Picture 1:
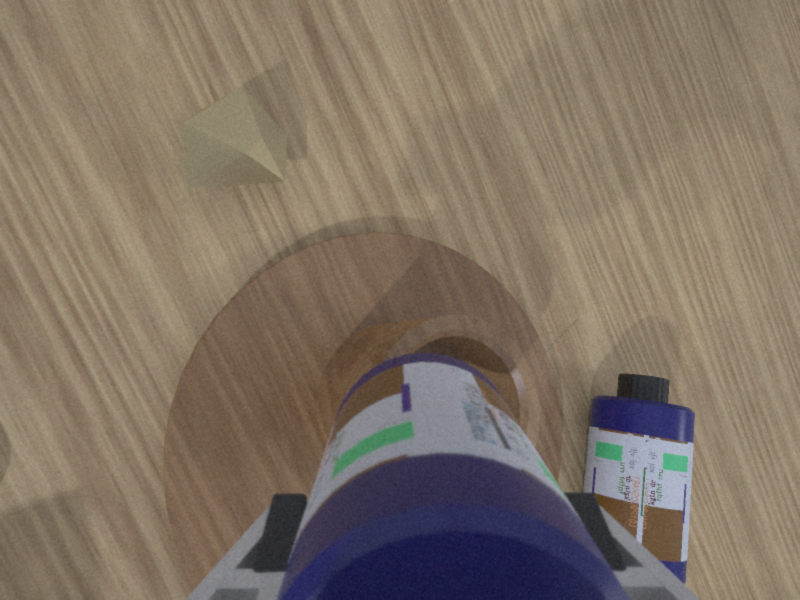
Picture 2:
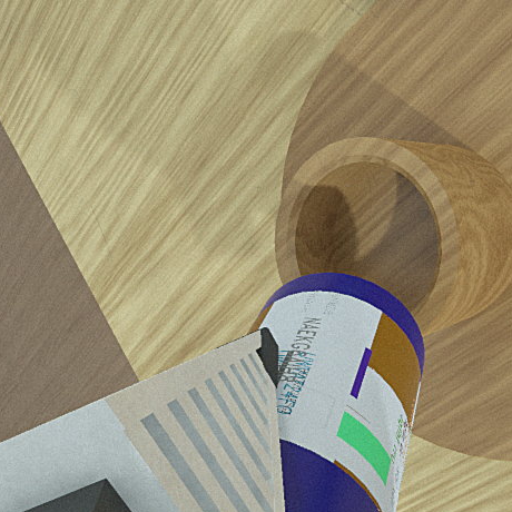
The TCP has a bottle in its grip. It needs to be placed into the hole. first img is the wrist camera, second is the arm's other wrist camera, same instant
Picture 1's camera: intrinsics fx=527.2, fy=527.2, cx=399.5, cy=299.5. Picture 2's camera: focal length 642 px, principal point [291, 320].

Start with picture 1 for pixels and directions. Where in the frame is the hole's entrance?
[460, 414]
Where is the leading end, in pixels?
[422, 437]
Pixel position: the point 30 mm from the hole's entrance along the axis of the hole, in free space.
[521, 425]
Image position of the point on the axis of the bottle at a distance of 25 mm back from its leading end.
[428, 483]
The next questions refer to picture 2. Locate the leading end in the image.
[340, 343]
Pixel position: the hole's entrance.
[357, 247]
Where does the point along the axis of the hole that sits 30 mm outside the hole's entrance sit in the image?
[295, 257]
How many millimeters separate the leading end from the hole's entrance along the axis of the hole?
21.3 mm
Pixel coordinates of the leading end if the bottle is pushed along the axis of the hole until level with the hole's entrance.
[380, 329]
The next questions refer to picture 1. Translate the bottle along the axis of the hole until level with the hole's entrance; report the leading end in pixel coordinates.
[388, 427]
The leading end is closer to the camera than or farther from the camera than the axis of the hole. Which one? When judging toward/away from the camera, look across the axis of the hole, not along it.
Closer
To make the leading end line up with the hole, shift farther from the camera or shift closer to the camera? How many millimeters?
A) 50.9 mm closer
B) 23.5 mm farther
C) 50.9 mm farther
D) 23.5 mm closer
B
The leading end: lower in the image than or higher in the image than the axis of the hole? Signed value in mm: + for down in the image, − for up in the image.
8.6
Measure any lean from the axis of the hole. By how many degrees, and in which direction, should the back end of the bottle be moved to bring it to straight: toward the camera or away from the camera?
21°, away from the camera
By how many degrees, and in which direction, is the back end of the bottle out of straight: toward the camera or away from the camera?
21°, toward the camera
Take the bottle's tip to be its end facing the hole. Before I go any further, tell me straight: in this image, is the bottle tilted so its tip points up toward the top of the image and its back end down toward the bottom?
Yes
